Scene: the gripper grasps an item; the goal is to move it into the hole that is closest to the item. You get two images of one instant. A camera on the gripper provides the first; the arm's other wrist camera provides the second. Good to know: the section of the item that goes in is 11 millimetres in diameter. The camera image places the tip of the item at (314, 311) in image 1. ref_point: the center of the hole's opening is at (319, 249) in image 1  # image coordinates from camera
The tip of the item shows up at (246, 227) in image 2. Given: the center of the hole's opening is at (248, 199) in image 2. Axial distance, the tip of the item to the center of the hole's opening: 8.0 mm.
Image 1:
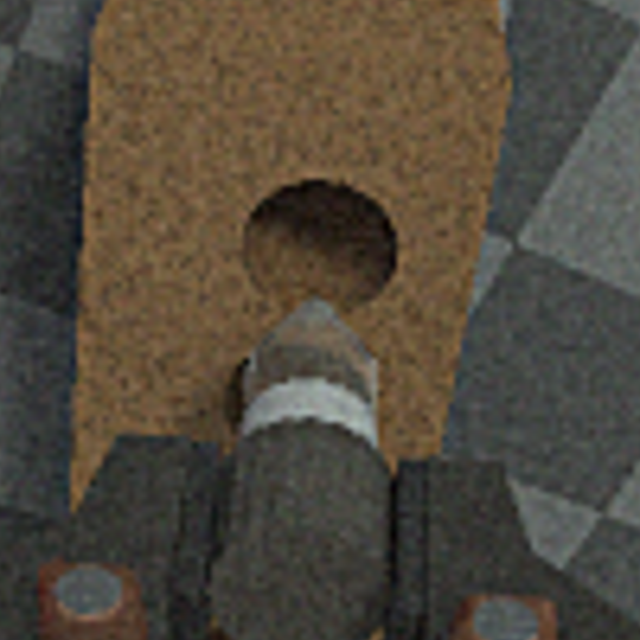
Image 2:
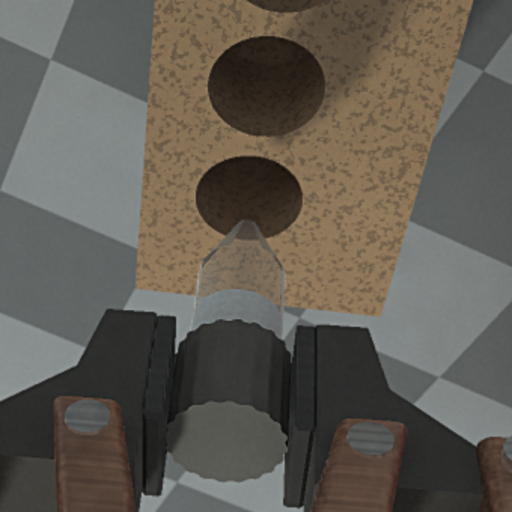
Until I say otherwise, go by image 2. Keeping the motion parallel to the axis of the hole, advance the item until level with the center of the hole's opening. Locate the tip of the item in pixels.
(249, 189)
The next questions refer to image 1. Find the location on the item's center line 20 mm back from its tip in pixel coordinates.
(307, 448)
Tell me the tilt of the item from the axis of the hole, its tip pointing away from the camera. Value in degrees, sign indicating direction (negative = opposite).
-1
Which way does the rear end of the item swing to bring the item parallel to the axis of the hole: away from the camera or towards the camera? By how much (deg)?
1 deg towards
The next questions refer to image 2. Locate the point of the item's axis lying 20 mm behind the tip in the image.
(236, 333)
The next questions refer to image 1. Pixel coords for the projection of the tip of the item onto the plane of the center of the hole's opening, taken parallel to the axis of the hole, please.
(318, 266)
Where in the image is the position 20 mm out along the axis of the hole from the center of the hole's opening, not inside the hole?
(310, 369)
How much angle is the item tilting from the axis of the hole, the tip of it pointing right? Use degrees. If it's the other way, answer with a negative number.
-1
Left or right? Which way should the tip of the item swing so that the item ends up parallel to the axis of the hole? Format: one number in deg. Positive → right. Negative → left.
1
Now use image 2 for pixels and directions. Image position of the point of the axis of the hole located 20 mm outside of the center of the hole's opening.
(241, 301)
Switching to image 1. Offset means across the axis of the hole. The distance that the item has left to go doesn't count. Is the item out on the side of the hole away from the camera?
Yes
